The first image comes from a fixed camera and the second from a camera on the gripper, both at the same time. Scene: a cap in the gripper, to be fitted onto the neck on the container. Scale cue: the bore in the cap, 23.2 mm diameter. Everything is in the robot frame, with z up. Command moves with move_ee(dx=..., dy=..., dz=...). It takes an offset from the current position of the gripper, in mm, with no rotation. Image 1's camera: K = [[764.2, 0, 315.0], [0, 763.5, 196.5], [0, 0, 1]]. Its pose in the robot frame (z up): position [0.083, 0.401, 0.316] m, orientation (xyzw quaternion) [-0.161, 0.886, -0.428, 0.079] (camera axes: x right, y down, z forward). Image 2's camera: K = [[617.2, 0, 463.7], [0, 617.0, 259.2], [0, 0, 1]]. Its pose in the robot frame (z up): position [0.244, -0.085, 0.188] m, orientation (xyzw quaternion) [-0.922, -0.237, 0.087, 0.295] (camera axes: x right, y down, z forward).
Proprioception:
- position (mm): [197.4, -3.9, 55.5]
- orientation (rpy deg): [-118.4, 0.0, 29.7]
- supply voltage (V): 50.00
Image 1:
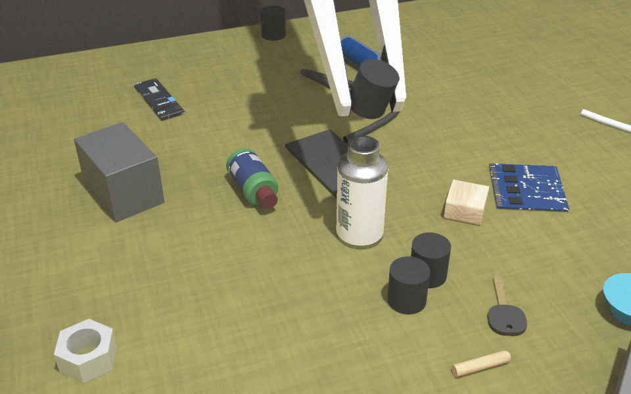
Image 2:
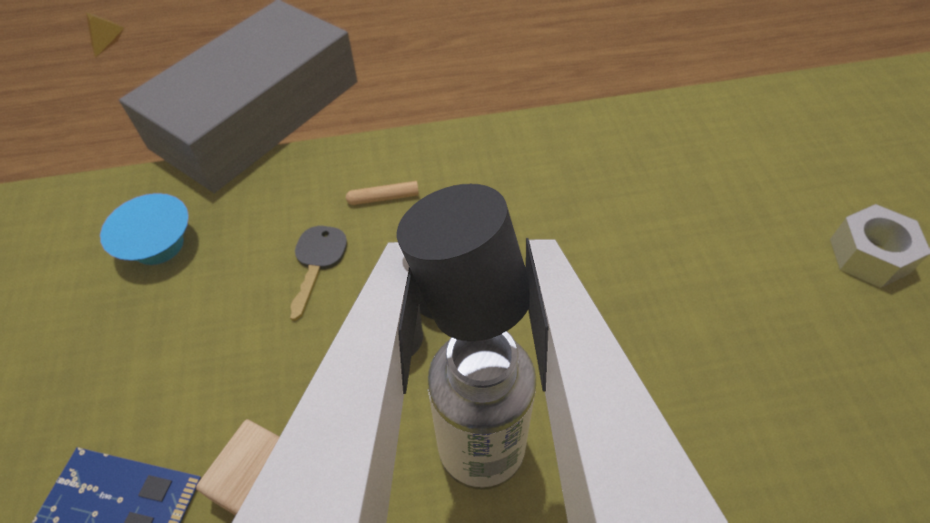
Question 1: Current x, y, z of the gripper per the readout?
[197.4, -3.9, 55.5]
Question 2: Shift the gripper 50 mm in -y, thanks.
move_ee(dx=0.0, dy=-50.0, dz=0.0)
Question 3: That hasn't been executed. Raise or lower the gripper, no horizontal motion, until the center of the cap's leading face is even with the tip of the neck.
move_ee(dx=0.0, dy=0.0, dz=-30.2)
